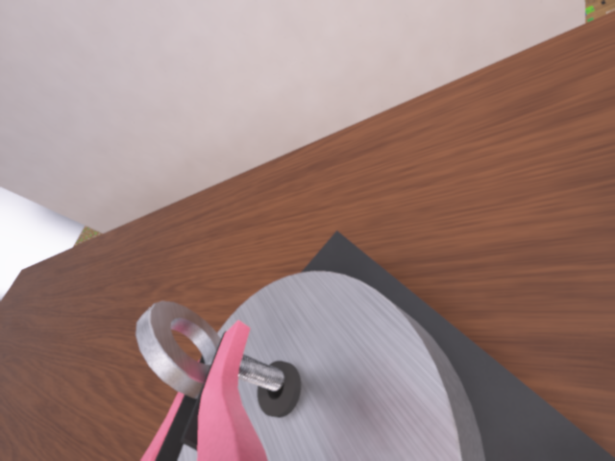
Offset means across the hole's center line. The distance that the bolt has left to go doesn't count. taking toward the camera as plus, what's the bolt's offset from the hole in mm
+3 mm

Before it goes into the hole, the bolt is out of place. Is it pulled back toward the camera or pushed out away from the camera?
Pulled back

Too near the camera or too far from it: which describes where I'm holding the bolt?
Too near the camera.

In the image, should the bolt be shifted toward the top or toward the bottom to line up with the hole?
Toward the bottom

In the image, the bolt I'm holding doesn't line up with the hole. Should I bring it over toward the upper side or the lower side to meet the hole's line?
lower

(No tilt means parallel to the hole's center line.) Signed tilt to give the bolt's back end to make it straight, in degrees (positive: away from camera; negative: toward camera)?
+6°

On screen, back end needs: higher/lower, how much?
Lower, 4°
